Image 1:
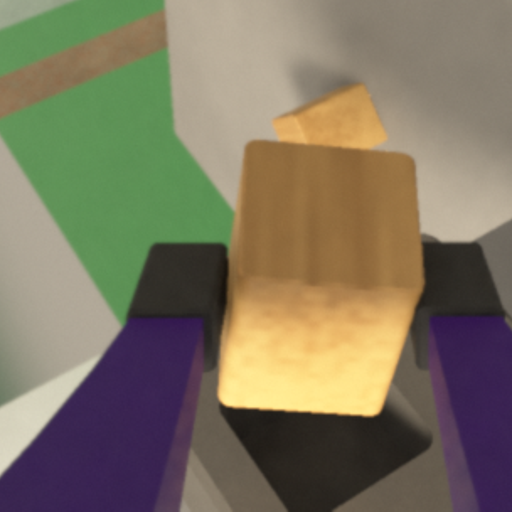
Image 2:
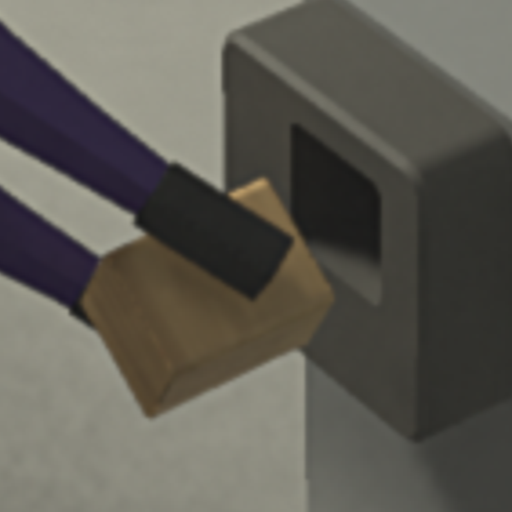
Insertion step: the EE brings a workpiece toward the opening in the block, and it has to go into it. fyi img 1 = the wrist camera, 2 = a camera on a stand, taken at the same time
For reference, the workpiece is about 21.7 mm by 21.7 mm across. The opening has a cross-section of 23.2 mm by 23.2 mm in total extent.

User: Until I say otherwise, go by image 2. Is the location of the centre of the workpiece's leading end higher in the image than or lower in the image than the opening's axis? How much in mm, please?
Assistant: 3.7 mm lower

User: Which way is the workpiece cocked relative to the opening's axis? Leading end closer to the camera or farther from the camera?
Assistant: closer

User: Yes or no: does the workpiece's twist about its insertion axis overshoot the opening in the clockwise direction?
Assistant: Yes

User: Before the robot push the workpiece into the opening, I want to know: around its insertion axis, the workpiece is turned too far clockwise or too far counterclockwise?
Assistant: Too far clockwise

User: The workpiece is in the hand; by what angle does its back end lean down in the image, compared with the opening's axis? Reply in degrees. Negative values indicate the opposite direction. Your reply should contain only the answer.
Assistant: 1.4

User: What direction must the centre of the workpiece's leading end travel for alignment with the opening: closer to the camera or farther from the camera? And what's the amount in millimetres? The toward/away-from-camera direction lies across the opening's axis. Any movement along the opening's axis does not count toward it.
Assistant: 4.3 mm farther

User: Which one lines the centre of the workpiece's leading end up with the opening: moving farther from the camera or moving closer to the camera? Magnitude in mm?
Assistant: 4.3 mm farther
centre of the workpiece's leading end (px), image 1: [301, 340]
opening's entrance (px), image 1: [325, 421]
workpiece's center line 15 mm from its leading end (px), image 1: [316, 276]
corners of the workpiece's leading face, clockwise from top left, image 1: [225, 269], [376, 281], [382, 417], [217, 406]
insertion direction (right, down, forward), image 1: [-0.02, 0.70, 0.71]
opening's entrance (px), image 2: [335, 213]
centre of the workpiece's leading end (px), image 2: [286, 261]
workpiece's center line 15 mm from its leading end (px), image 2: [202, 301]
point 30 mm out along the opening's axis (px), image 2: [175, 284]
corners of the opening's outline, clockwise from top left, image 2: [289, 116], [381, 187], [380, 310], [290, 238]
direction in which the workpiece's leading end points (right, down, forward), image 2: [0.86, -0.39, 0.34]
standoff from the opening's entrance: 13.4 mm
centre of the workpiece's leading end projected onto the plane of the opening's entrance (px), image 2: [357, 229]
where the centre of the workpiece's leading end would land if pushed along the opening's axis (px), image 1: [301, 393]

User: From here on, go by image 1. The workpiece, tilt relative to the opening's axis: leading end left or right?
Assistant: left

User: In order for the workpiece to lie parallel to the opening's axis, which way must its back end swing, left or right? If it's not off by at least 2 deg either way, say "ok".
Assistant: left

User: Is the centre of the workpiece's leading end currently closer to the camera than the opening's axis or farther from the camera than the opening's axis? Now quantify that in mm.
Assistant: 4.6 mm farther

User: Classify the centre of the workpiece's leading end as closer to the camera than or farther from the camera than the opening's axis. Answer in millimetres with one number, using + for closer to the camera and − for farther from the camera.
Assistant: -4.6
